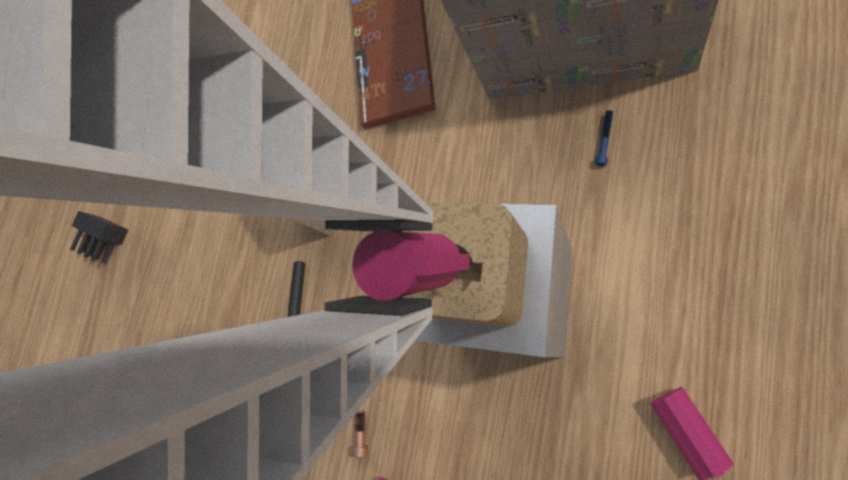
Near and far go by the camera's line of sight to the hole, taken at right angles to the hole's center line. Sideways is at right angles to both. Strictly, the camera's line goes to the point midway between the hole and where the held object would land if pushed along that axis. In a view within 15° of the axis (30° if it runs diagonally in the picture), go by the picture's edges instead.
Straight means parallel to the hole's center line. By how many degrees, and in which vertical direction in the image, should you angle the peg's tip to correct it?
11° down
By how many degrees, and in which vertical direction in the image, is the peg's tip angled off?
11° up
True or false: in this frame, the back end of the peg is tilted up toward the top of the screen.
False
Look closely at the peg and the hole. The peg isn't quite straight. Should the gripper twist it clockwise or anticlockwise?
clockwise
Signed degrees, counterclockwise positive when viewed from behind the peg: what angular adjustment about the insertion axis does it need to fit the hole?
-2
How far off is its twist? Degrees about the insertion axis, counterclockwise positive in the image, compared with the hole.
+2
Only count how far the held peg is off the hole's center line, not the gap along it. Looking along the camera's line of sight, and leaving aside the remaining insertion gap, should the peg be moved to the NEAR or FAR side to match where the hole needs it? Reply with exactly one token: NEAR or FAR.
FAR
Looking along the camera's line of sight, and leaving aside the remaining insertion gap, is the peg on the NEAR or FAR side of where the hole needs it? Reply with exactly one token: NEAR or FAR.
NEAR
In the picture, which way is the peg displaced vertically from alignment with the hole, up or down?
Up
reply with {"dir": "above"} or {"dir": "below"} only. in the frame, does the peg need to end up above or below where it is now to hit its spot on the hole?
{"dir": "below"}
